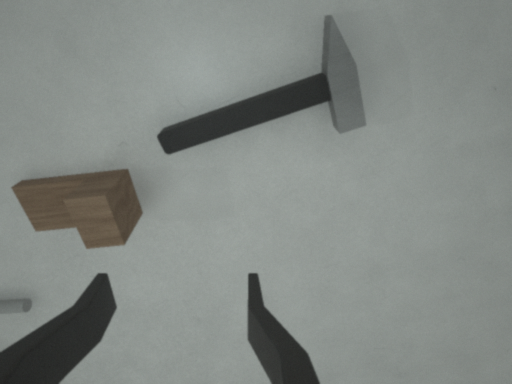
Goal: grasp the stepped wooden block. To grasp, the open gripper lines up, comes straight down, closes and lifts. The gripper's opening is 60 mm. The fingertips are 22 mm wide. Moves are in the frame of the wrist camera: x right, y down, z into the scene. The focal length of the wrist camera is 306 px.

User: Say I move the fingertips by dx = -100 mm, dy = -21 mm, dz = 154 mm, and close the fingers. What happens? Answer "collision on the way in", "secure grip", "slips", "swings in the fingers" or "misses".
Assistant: secure grip
